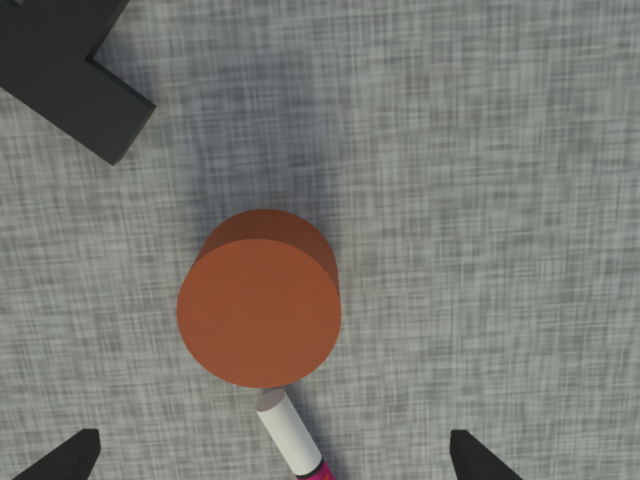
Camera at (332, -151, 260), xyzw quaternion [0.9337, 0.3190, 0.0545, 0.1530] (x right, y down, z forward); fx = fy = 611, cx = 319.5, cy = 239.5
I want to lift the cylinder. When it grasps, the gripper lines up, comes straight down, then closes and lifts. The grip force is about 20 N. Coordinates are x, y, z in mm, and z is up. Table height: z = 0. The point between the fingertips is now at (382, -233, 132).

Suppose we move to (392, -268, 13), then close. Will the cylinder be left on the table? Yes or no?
Yes
